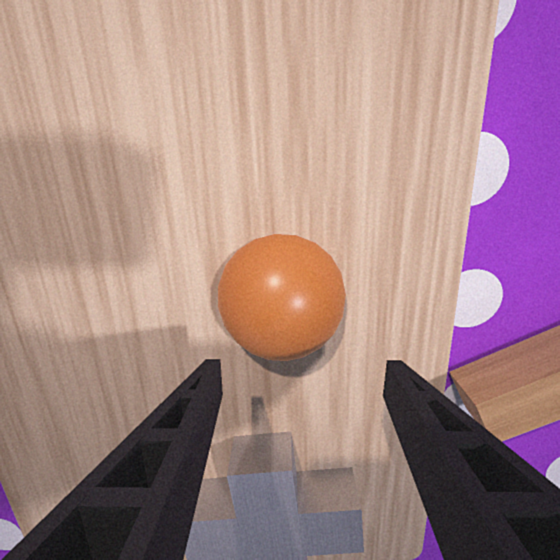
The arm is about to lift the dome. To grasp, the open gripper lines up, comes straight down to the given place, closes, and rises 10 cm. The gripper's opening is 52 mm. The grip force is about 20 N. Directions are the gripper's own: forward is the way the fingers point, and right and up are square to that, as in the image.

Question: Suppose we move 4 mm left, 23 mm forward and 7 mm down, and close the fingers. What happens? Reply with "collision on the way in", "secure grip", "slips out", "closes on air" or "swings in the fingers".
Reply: slips out

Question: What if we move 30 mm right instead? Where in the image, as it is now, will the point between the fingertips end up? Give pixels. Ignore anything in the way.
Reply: (397, 378)

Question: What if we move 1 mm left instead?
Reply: (300, 377)

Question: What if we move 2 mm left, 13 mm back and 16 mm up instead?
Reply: (298, 356)
